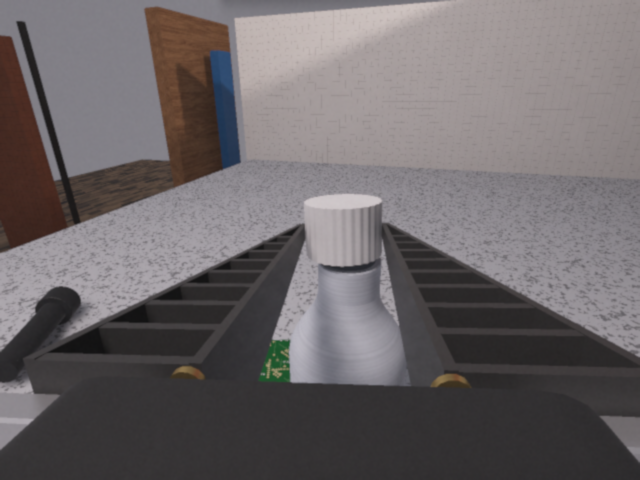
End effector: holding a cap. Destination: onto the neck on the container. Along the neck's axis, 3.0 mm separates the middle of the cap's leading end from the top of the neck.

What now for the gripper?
Swing the cap's back end 6° closer to the camera, pivoting on its lower end. Shift the cap 2.7 mm right. Then slide it straight on.
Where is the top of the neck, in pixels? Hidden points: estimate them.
(349, 258)
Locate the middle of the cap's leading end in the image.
(343, 252)
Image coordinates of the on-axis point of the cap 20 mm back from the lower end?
(342, 211)
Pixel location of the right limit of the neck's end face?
(380, 259)
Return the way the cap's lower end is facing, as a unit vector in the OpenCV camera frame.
[0.04, 0.96, 0.28]
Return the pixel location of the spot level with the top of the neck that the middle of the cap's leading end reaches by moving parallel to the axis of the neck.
(343, 258)
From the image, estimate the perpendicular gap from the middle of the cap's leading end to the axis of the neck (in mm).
2.7 mm
